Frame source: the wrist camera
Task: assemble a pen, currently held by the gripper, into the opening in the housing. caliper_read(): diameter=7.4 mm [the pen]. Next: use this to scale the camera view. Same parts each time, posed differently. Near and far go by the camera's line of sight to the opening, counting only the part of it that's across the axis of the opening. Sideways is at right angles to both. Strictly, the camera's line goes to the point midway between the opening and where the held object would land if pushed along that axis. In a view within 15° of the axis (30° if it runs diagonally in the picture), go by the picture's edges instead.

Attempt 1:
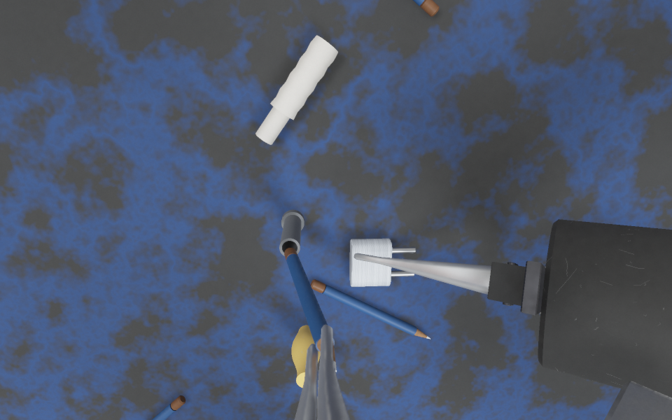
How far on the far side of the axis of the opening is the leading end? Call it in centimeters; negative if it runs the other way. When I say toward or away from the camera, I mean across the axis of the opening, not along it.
+0.28

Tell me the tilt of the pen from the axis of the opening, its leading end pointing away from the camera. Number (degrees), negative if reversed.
+3
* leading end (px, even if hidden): (290, 252)
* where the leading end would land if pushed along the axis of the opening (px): (290, 252)

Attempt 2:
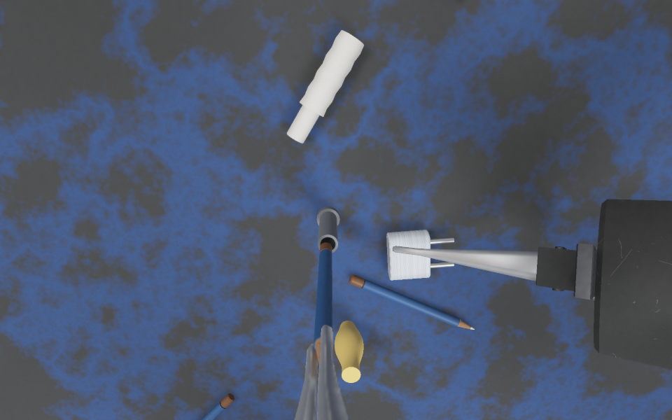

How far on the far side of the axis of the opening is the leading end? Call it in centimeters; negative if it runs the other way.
+0.21

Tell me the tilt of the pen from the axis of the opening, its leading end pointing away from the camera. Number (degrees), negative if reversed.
0
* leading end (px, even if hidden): (326, 247)
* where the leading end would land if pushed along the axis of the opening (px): (326, 247)

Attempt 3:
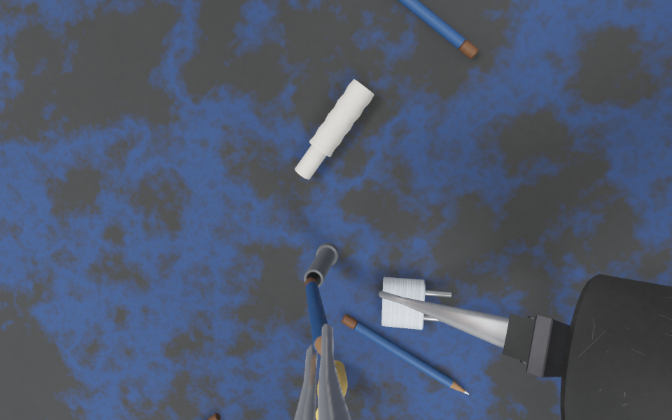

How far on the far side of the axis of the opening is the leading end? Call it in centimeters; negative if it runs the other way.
+0.20

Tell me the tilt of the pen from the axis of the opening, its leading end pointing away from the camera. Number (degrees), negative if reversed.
+15
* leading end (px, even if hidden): (310, 283)
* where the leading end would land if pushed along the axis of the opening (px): (311, 281)

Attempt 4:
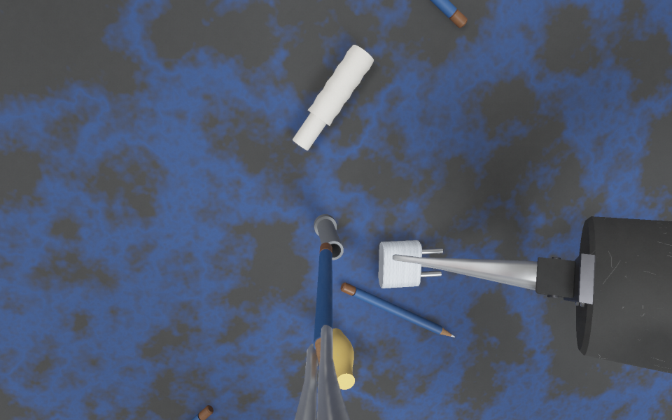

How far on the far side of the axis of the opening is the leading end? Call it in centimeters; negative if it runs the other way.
-0.44
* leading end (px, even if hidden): (326, 247)
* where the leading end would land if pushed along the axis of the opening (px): (325, 246)
